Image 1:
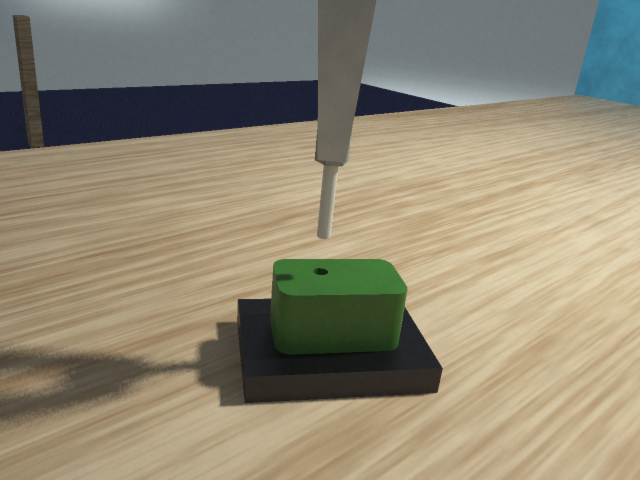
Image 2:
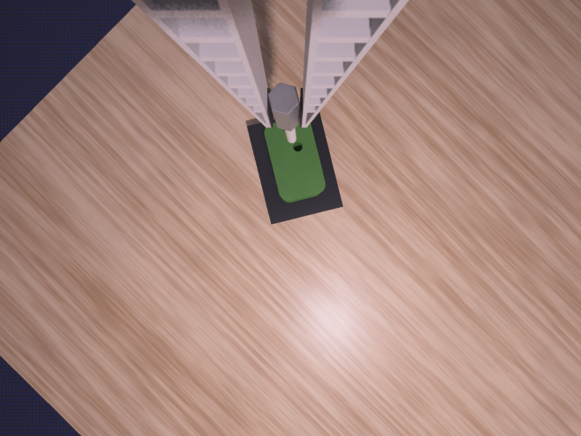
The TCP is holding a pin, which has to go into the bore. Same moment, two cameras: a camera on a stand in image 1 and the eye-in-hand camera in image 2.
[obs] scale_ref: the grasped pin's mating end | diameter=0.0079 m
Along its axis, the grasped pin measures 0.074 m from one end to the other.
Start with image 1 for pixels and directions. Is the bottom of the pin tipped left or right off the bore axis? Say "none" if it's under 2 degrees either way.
none
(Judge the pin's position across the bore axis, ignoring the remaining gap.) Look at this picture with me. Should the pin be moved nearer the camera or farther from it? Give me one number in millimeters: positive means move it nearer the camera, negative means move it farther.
-5 mm
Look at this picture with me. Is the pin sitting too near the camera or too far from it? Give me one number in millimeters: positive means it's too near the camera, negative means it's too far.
+5 mm
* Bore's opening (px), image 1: (320, 271)
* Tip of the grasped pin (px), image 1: (323, 236)
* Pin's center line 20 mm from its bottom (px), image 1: (327, 203)
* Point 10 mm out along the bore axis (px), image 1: (322, 256)
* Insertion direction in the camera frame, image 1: [-0.09, 0.91, 0.40]
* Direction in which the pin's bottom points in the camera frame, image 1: [-0.09, 0.89, 0.44]
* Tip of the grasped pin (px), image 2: (291, 138)
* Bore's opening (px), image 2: (297, 146)
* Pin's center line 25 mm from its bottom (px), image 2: (289, 128)
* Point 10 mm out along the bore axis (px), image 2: (298, 143)
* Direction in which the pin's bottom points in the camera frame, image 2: [0.05, -0.01, 1.00]
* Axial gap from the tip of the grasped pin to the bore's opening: 25 mm
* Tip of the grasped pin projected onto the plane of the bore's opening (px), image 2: (292, 146)
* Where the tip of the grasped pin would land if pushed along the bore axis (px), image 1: (319, 275)
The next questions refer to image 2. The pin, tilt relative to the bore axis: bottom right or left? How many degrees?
3 degrees right
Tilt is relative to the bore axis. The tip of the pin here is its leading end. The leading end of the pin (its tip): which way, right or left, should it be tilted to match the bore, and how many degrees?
Left, 3°
